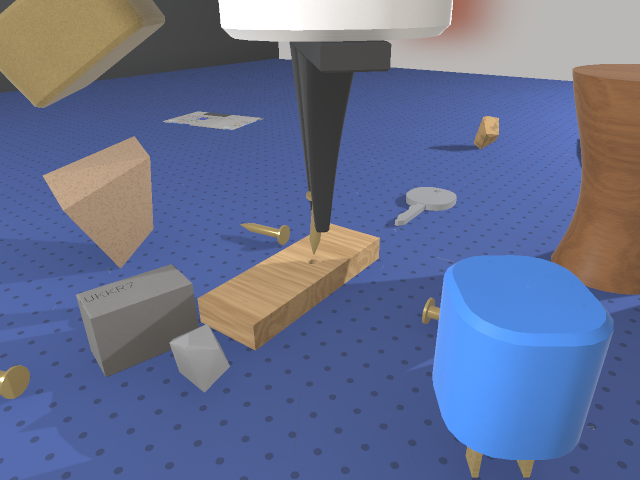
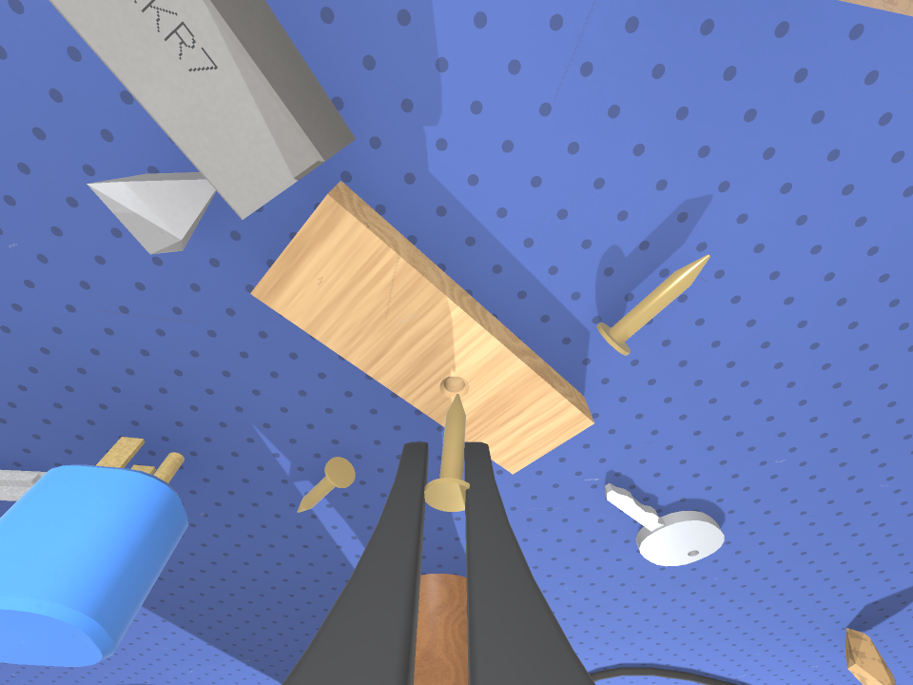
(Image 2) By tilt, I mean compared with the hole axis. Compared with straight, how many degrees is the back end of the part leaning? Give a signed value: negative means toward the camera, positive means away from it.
+4.5°

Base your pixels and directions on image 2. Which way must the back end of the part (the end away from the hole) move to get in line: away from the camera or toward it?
Toward it

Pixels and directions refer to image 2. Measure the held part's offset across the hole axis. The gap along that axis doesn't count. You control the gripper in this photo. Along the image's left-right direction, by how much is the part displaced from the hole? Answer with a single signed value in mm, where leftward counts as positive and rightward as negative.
-0.8 mm

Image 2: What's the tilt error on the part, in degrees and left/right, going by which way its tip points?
3.4° right

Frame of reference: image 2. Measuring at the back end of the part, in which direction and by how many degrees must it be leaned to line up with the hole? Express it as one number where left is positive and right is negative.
-3.4°

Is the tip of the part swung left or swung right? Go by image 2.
It's swung right.
